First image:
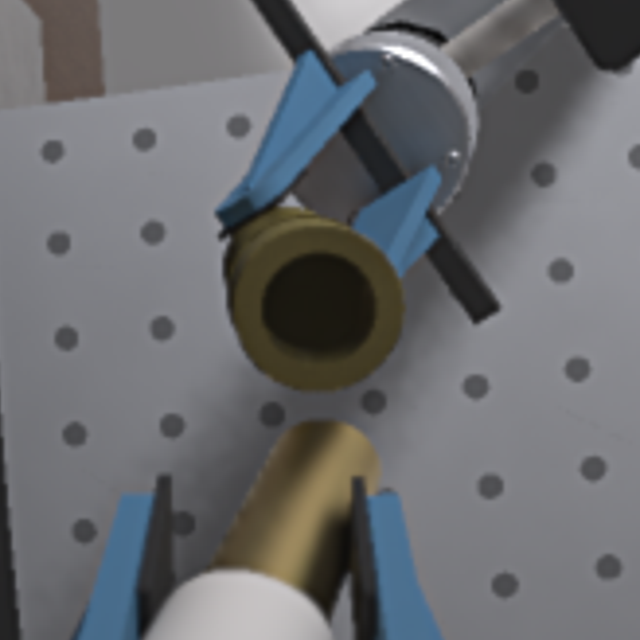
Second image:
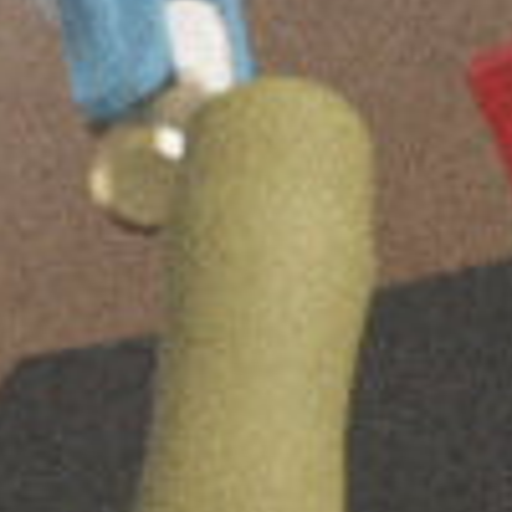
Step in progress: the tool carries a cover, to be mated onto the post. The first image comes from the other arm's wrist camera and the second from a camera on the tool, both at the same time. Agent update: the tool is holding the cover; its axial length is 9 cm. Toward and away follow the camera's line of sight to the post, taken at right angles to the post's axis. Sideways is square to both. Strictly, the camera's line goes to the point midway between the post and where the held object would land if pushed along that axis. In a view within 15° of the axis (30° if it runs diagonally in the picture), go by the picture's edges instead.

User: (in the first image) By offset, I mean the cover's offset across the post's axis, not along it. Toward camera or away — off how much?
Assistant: 15 mm toward the camera.

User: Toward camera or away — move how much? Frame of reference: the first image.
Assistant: 15 mm away from the camera.

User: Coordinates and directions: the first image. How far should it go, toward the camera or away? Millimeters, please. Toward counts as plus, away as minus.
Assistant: -15 mm

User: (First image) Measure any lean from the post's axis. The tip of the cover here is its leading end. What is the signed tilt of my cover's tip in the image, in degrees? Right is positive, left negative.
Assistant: 8°

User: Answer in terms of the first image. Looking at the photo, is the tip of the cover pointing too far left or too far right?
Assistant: It's pointing too far right.

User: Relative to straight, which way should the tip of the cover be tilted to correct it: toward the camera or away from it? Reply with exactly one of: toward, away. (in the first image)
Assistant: away

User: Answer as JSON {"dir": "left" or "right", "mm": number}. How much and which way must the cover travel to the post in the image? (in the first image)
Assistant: {"dir": "right", "mm": 11}

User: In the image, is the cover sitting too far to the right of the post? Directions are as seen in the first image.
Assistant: No
